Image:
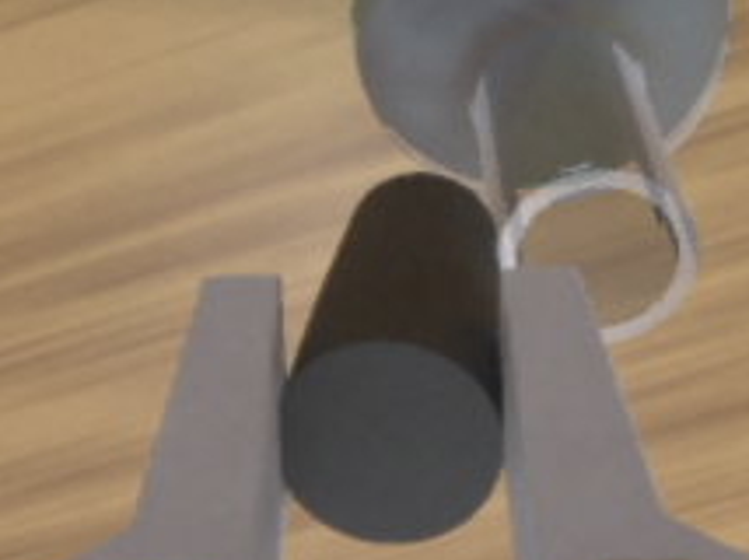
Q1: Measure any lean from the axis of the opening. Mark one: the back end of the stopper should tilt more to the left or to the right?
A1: right

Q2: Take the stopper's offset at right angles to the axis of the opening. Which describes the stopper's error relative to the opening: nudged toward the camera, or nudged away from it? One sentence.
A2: It's nudged toward the camera.

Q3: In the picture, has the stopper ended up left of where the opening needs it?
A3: Yes

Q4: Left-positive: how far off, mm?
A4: 16.5 mm

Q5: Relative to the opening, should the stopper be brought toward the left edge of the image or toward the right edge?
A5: It should be brought toward the right edge.

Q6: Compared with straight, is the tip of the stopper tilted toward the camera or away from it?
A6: The tip is tilted 6.2° away from the camera.

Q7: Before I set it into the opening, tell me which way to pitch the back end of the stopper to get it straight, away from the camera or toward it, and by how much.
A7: Away from the camera by 6.2°

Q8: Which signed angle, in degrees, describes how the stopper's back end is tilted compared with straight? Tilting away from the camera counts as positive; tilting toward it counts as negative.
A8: -6.2°
